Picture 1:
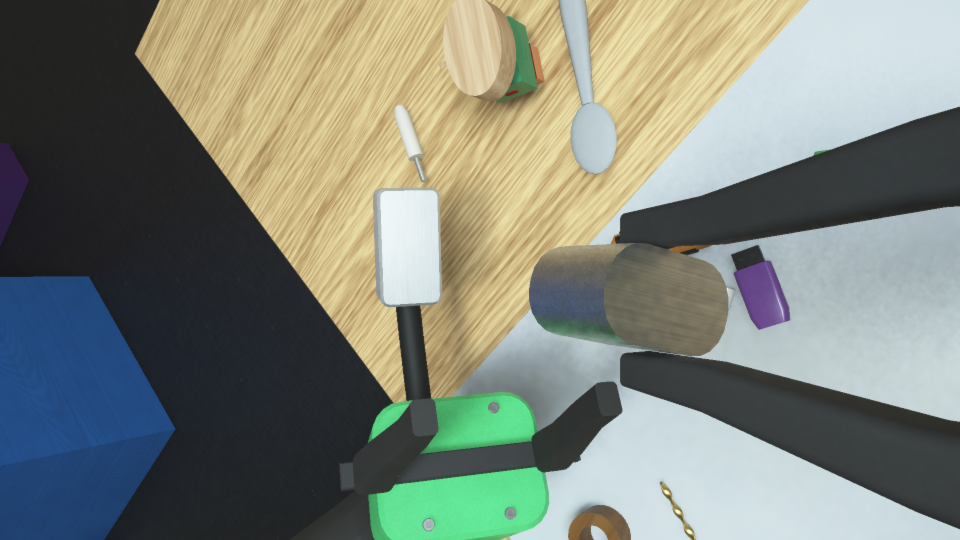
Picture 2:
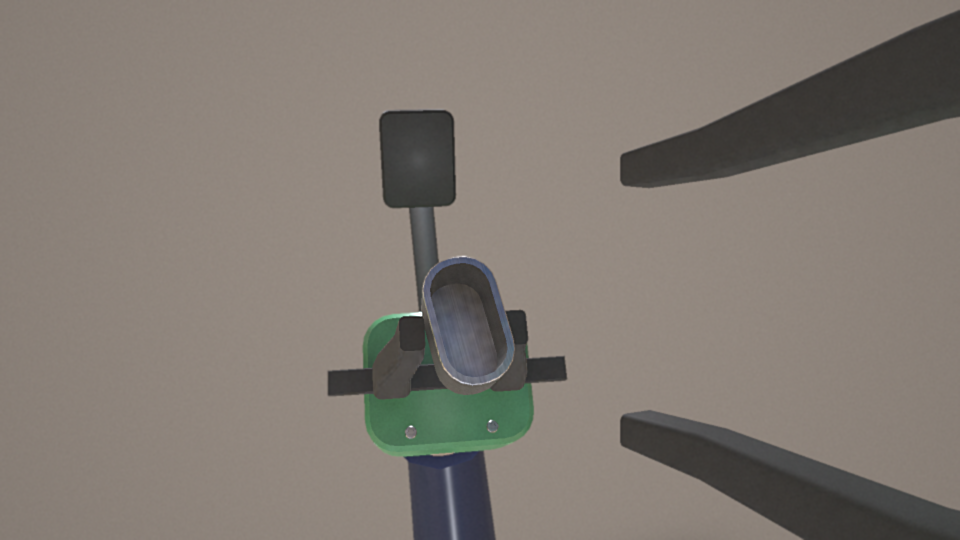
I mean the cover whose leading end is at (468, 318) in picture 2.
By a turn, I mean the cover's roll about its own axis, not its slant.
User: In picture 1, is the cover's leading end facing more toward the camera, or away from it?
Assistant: away
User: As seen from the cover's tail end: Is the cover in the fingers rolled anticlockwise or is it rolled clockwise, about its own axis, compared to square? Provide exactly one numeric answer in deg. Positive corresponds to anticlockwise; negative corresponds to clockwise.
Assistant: -11
